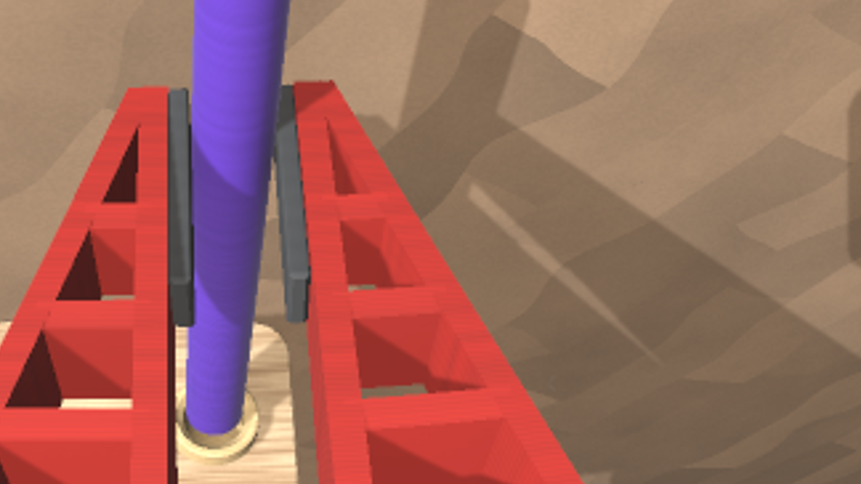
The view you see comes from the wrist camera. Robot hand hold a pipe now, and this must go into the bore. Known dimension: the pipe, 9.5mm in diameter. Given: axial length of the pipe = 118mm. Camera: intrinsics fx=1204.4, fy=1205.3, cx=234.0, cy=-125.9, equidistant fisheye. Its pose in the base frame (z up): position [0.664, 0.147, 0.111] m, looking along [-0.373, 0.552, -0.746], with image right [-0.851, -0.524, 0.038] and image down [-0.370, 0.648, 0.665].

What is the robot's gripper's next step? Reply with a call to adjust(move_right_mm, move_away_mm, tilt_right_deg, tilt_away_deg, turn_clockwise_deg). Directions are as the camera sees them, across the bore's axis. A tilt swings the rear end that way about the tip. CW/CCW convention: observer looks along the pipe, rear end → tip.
adjust(0.0, -0.3, 0, 0, 0)
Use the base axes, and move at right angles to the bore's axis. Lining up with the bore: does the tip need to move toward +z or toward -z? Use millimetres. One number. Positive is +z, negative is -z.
+0.3
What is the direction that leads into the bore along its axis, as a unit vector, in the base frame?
[-0.49, 0.87, 0.00]
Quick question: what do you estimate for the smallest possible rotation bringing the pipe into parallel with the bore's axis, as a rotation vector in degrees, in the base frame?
[0, 0, 0]
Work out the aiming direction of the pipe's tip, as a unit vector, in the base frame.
[-0.49, 0.87, 0.00]
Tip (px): [214, 409]
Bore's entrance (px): [214, 415]
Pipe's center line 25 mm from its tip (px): [218, 345]
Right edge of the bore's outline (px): [245, 417]
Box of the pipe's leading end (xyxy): [186, 384, 242, 435]
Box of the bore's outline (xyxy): [183, 387, 245, 443]
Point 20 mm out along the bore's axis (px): [217, 366]
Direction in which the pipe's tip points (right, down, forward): [-0.04, 0.75, 0.66]
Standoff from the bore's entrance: 1.8 mm
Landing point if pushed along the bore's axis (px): [214, 413]
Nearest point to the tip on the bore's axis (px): [214, 411]
